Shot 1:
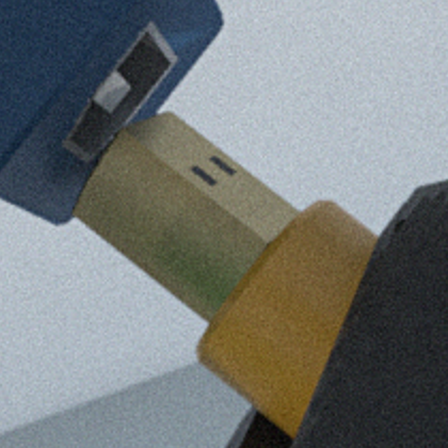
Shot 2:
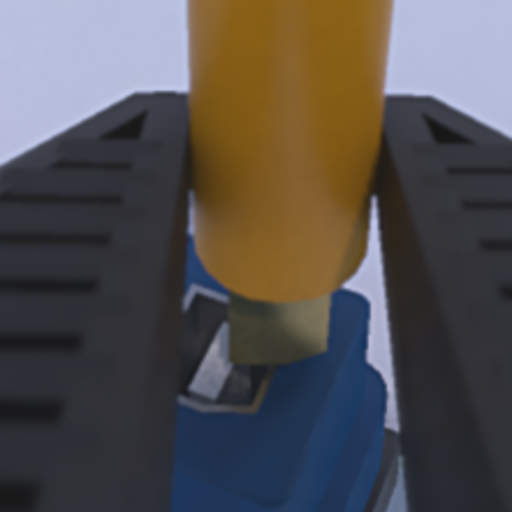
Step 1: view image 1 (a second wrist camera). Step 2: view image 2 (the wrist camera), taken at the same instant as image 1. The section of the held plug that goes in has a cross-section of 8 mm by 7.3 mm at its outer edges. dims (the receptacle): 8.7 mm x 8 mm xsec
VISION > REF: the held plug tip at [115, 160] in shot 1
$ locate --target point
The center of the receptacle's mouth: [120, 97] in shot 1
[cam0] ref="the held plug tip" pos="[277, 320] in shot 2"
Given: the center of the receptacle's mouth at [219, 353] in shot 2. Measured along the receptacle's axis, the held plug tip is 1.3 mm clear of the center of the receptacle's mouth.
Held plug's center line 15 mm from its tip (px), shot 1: [296, 303]
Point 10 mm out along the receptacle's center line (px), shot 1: [244, 192]
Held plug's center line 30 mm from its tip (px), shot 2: [287, 33]
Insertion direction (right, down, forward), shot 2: [0.02, 0.73, 0.68]
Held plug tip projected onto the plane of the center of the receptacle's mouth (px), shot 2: [277, 330]
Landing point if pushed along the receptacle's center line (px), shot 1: [100, 148]

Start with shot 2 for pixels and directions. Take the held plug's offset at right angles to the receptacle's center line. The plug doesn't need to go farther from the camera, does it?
No, it doesn't.

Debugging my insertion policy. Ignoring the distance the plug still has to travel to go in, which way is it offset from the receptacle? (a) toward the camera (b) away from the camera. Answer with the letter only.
b

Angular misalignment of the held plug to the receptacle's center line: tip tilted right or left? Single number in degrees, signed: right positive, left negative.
-1.4

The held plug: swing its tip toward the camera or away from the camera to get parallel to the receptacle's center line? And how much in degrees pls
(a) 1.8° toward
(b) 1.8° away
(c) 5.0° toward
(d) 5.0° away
b

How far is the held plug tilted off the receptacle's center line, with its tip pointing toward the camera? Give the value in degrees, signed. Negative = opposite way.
1.8

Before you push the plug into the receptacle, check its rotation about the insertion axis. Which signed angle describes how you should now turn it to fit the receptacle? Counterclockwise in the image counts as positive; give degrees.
-23.0°

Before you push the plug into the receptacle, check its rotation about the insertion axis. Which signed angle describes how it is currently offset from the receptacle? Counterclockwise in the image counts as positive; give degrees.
+23.0°

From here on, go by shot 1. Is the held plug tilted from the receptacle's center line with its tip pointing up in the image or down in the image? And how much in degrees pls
Up, 0.6°
